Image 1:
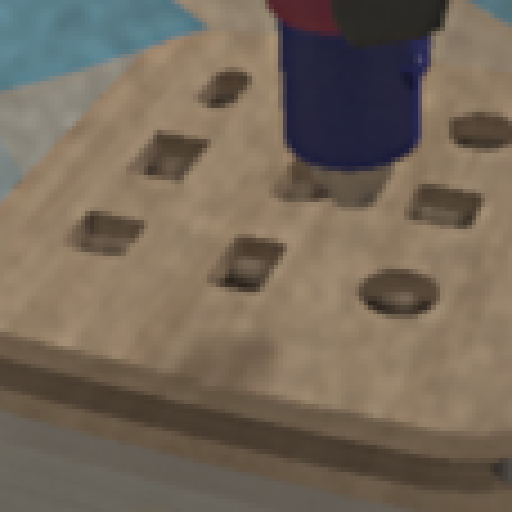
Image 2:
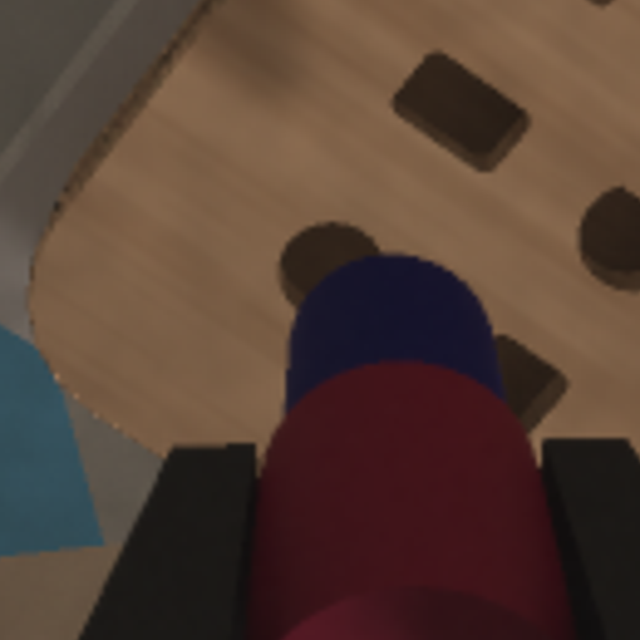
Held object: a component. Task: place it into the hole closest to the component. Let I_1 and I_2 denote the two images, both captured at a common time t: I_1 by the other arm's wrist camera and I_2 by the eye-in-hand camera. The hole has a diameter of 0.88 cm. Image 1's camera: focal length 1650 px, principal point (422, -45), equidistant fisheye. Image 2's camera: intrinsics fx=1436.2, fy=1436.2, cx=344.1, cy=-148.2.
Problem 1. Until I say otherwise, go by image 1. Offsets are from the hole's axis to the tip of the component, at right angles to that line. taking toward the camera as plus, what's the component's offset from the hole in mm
-3 mm
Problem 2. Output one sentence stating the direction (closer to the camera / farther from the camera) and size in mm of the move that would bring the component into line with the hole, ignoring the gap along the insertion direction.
Move it 3 mm closer to the camera.
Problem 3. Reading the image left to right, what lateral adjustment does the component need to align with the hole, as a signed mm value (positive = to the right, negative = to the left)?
+5 mm
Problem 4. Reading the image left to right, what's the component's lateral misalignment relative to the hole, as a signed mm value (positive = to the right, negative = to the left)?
-5 mm
